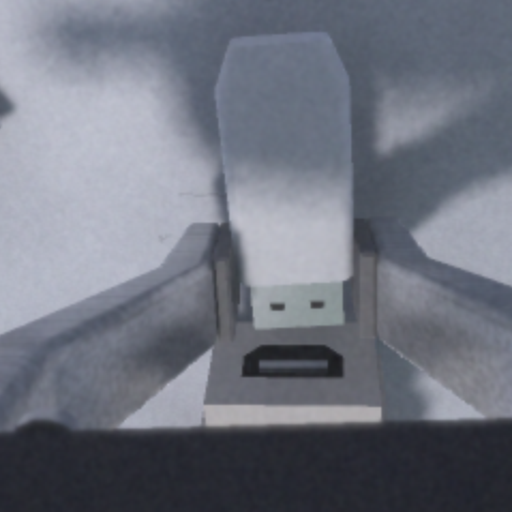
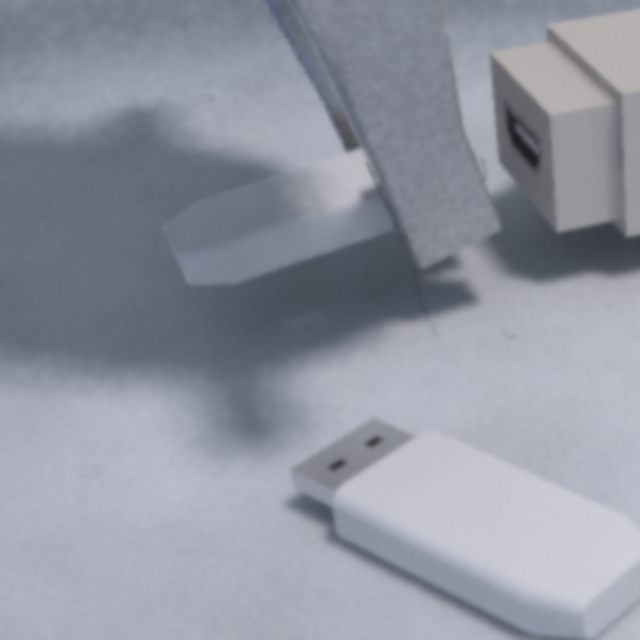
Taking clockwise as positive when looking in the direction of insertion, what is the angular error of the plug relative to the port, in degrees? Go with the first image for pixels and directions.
-3°

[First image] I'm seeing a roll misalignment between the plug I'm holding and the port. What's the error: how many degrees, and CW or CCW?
3° CCW

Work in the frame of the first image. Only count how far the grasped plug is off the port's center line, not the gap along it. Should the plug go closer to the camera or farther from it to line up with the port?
Closer

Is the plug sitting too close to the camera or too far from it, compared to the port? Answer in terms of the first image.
Too far

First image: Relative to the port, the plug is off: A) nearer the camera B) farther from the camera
B

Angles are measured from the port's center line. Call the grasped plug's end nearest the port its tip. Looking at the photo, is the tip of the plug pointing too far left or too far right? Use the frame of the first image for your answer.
It's pointing too far right.

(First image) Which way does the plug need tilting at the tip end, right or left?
Left

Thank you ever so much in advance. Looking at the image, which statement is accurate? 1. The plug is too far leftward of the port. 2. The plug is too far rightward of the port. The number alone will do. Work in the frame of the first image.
2

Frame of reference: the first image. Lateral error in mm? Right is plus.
1.2 mm

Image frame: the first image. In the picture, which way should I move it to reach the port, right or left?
left

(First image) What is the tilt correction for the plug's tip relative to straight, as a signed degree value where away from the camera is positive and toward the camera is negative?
+7°

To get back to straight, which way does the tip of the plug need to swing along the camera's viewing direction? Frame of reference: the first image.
Away from the camera
